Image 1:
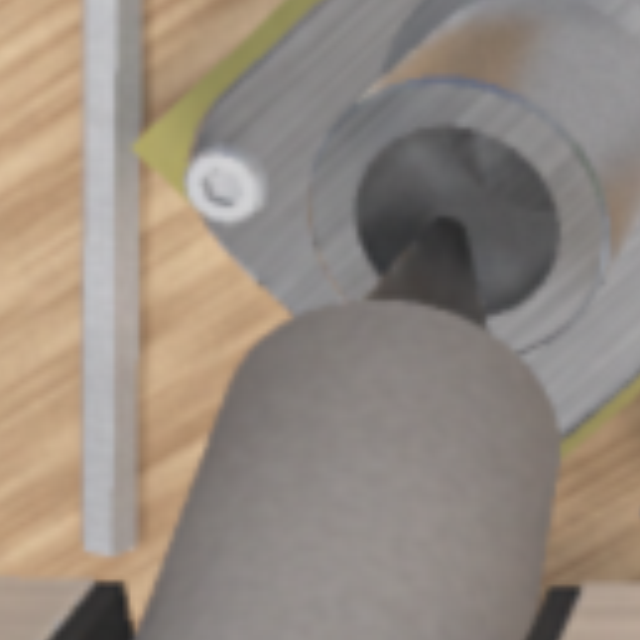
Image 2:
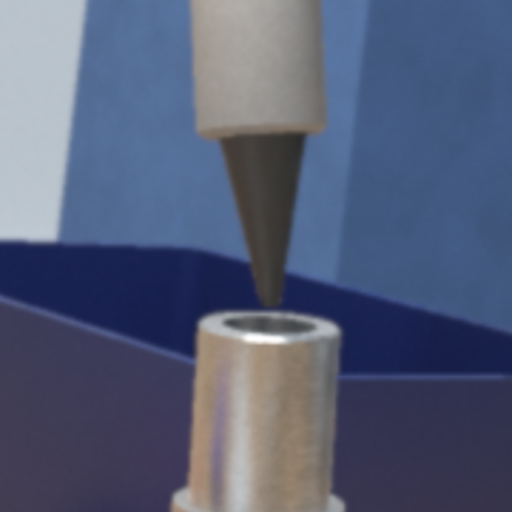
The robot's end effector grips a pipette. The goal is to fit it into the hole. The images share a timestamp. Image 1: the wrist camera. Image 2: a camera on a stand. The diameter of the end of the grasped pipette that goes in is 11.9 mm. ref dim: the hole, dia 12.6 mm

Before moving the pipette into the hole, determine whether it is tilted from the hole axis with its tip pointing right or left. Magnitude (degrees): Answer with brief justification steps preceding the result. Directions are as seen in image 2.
Tip at (271, 306)
30 mm back along its center line: (259, 79)
If it were straight, that would be at (284, 80)
The difference has a component of 25.1 px left
At about 7.53 px/mm, that's 25.1 / 7.53 = 3.3 mm
Its rear end leans asin(3.3 / 30) = 6° that way, so its tip points right
Final answer: right, 6°
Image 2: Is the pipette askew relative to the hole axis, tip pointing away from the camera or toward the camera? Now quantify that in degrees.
toward, 10°
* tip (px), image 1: (447, 233)
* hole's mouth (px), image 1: (457, 224)
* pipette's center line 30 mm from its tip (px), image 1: (375, 508)
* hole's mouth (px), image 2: (269, 325)
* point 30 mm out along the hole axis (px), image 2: (283, 98)
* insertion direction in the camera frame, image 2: [-0.06, 1.00, 0.00]
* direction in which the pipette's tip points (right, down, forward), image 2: [0.06, 0.98, -0.17]
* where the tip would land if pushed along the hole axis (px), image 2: (269, 325)
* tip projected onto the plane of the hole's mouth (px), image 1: (457, 221)
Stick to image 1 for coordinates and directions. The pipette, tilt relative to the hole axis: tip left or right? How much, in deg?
left, 6°
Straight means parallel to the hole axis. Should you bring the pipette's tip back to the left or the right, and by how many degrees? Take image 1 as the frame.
The right, 6°
